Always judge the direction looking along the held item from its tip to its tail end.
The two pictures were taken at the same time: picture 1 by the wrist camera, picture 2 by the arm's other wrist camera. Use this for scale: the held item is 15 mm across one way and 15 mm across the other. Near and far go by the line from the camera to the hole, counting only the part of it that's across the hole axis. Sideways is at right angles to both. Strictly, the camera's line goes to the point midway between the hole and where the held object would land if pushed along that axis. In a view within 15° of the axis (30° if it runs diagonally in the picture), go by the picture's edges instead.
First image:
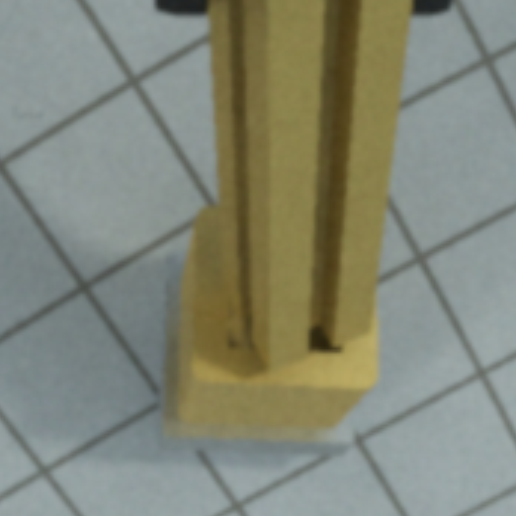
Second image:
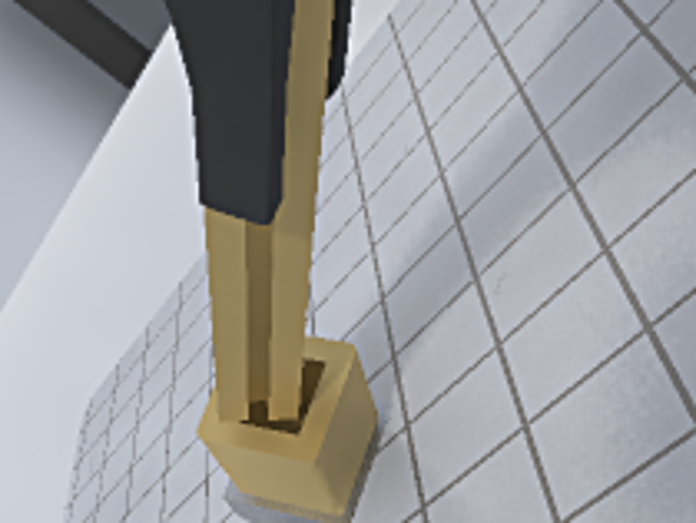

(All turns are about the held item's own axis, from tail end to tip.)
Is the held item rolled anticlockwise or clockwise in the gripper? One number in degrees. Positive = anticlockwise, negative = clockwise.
-25

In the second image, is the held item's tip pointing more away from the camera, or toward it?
away
